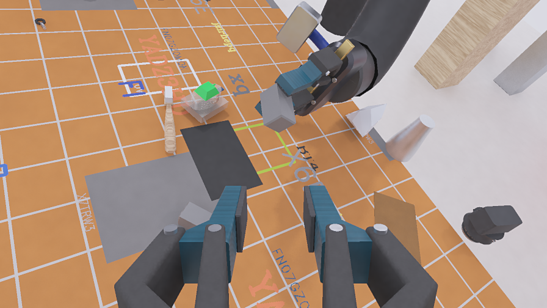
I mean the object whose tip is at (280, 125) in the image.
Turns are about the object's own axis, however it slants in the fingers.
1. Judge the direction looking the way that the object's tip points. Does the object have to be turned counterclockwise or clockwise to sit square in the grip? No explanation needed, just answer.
Clockwise

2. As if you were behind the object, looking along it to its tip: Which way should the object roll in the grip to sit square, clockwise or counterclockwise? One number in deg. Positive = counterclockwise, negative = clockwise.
-15
